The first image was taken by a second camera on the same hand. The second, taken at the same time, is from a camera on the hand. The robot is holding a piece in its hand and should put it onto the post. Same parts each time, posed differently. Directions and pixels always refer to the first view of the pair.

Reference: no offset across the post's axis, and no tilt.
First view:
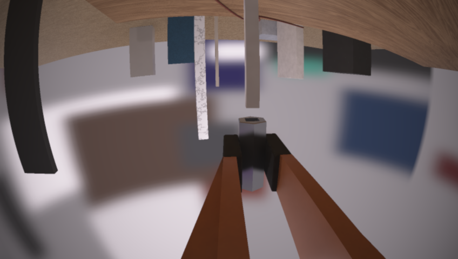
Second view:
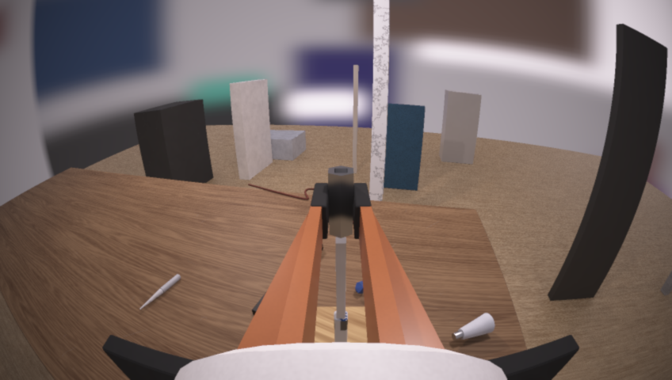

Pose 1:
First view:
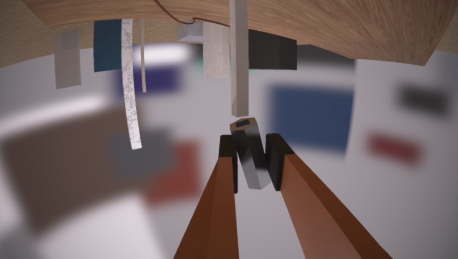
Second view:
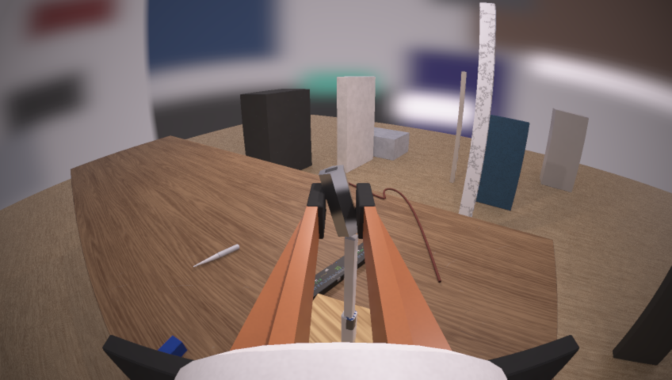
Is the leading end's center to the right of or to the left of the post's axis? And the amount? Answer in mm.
Right, 1.3 mm
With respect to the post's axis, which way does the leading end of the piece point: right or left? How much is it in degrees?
Left, 15°
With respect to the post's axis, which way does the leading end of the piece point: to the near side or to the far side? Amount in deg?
Near side, 7°

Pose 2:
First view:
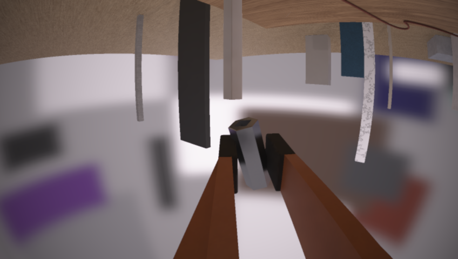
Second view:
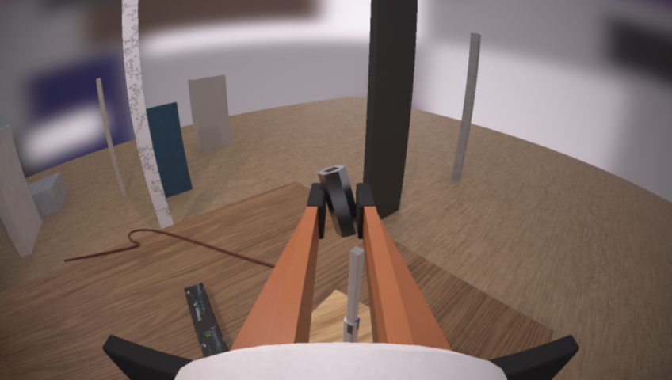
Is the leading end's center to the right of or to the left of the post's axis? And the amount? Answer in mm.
Right, 4.8 mm
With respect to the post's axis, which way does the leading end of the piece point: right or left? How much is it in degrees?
Left, 16°
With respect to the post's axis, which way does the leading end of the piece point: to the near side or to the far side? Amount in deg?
Near side, 10°

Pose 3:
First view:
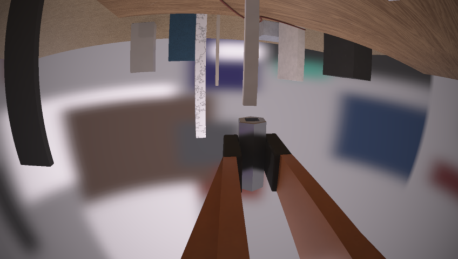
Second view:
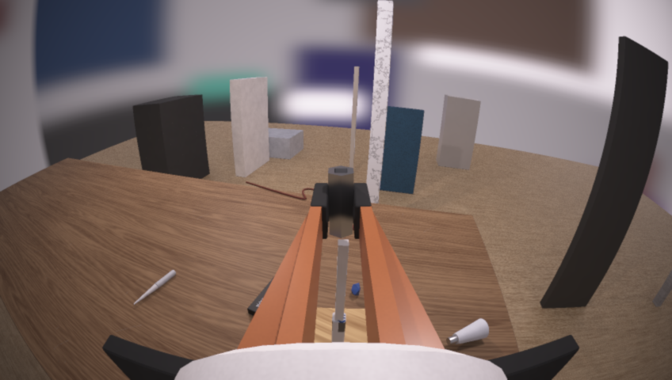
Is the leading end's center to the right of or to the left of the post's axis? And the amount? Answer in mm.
Right, 1.7 mm
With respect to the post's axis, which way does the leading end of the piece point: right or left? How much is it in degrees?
Left, 2°

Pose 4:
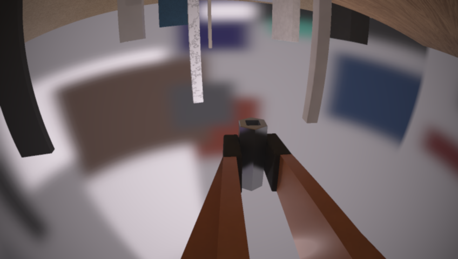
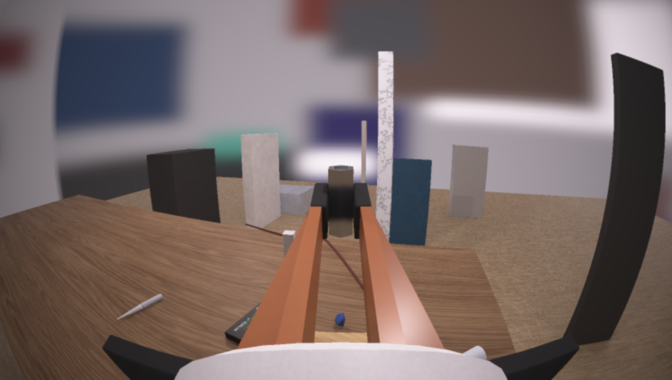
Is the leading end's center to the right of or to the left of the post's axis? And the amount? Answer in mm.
Left, 28.0 mm
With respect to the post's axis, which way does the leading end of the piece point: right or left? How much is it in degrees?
Left, 2°
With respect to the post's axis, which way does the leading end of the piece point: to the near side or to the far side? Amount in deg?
Far side, 4°

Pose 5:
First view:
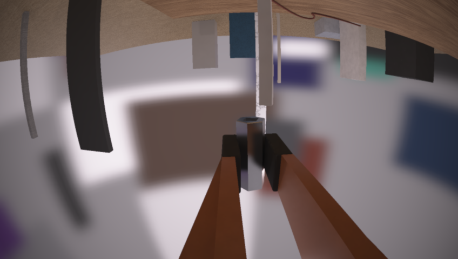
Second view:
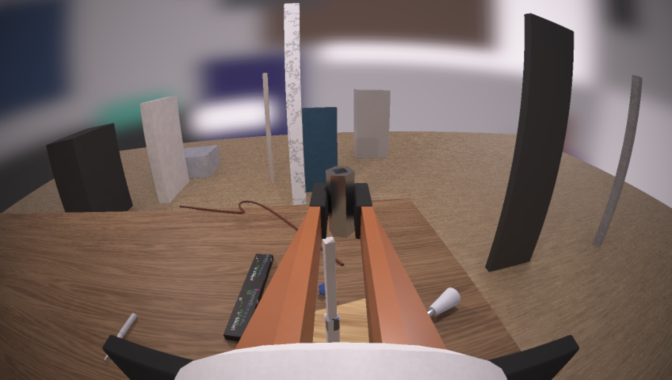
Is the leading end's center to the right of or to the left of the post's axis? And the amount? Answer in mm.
Left, 7.5 mm
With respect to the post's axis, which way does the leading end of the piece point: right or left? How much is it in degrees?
Left, 2°
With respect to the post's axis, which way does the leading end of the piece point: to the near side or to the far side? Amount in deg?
Far side, 2°
